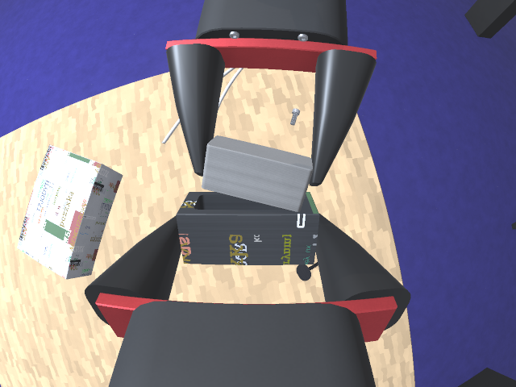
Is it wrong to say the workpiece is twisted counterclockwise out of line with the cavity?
Yes
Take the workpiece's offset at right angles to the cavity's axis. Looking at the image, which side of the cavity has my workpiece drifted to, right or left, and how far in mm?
Right, 4.1 mm
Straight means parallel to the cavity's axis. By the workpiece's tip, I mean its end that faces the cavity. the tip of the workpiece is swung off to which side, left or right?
left
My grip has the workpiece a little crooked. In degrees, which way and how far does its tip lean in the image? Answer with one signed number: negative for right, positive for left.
11.5°
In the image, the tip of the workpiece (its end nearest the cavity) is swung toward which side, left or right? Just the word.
left
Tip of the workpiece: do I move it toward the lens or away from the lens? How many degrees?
Toward the lens, 5.6°
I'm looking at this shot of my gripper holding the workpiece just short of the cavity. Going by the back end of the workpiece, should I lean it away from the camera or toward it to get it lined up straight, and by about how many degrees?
Away from the camera, 5.6°
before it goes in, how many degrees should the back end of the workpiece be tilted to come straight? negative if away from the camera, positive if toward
-5.6°
